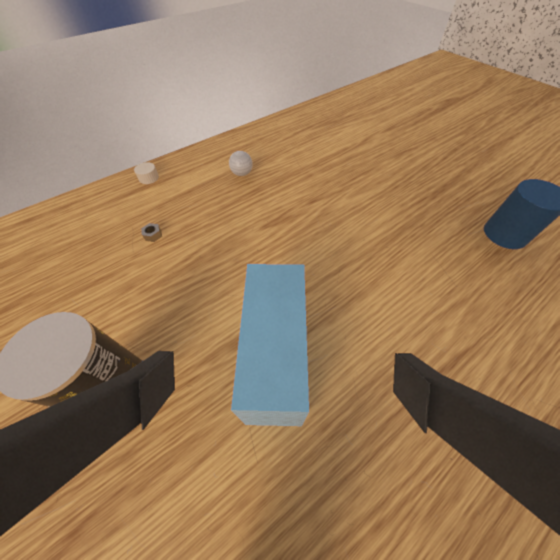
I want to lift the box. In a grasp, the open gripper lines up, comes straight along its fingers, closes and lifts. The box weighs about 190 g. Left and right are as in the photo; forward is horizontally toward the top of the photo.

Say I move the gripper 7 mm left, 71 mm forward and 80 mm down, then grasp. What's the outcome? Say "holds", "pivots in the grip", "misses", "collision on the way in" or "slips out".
misses

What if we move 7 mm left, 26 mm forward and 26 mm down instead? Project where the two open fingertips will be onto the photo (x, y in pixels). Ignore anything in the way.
(186, 339) and (358, 340)

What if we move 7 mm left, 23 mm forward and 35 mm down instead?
(190, 349) and (356, 351)
